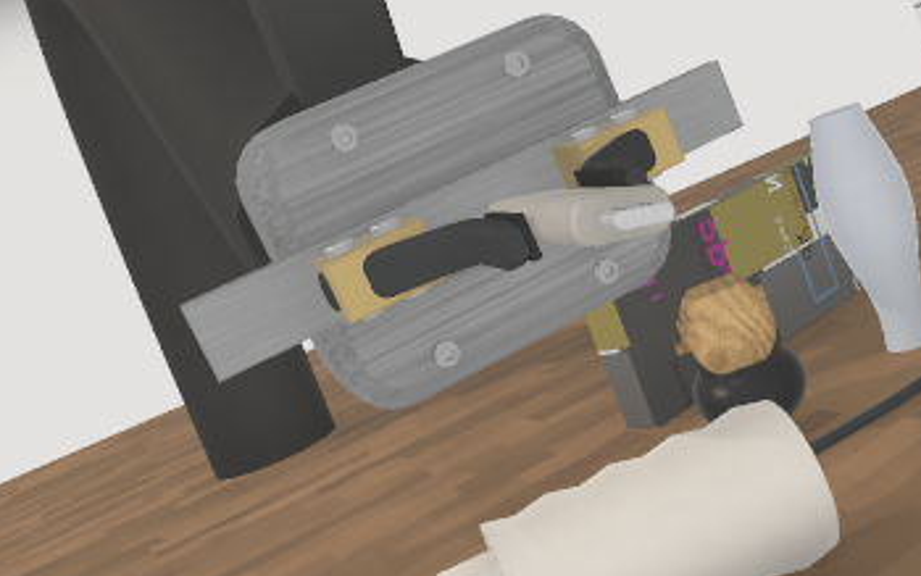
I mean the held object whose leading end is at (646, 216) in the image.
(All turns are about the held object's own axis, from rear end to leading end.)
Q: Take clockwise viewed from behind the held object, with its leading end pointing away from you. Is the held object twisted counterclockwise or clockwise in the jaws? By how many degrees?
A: counterclockwise, 15°
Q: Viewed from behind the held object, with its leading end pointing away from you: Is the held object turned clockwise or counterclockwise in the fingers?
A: counterclockwise
